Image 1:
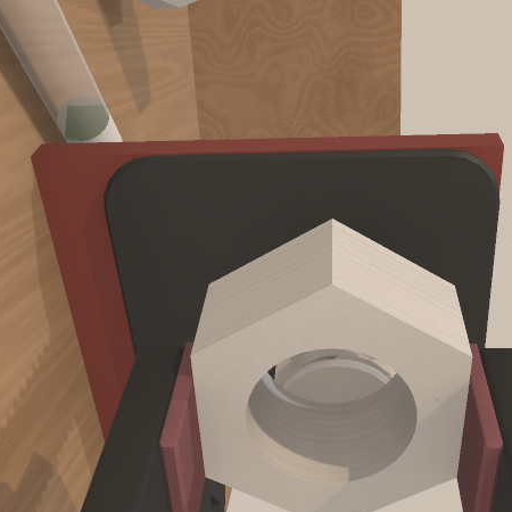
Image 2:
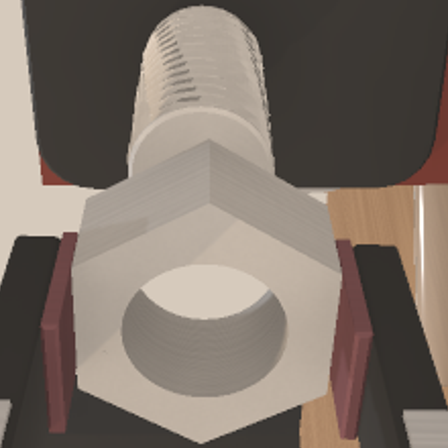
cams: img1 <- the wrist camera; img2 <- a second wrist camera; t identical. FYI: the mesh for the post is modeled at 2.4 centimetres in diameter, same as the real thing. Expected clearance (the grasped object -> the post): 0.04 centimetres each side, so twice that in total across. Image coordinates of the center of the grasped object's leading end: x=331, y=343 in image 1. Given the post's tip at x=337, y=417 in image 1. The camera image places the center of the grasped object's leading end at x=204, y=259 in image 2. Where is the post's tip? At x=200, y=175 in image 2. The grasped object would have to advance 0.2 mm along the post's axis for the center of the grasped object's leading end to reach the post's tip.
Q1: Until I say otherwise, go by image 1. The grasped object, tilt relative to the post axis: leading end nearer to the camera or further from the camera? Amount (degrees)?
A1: 0°

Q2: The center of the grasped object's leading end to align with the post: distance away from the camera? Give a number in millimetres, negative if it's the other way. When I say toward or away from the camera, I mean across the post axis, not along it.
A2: 15.5

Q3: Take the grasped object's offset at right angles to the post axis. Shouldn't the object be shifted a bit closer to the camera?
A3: No

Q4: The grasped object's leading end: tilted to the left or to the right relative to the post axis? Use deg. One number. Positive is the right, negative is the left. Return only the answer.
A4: 0
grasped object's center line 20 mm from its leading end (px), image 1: x=331, y=418
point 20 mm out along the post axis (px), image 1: x=338, y=495
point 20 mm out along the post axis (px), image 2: x=200, y=242
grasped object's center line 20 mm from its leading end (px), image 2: x=204, y=332
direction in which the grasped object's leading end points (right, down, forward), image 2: [0.00, -0.55, 0.84]
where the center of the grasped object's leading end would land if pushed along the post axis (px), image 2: x=204, y=258
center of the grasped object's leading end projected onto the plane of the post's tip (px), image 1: x=331, y=343
